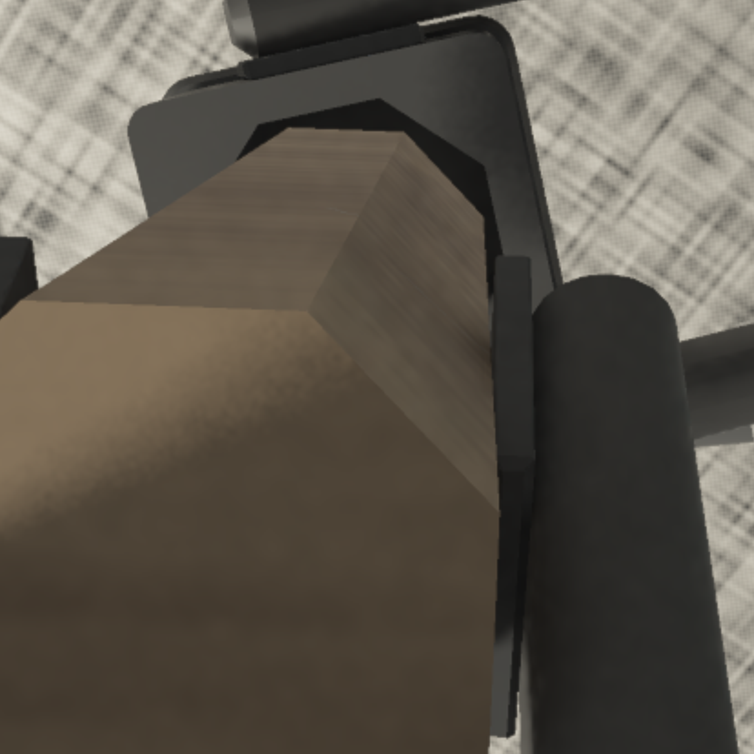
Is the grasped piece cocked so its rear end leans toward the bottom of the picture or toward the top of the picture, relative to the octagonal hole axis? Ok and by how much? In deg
0.2 degrees up

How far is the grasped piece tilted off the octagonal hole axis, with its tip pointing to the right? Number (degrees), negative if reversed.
-0.1

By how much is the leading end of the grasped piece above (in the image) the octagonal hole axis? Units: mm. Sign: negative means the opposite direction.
0.5

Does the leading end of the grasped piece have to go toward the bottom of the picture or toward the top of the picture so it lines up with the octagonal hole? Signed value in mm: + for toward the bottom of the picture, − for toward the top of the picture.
0.5
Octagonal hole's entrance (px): [352, 256]
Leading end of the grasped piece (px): [343, 268]
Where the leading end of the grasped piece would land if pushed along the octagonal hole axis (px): [351, 251]
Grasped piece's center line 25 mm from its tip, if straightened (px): [317, 319]
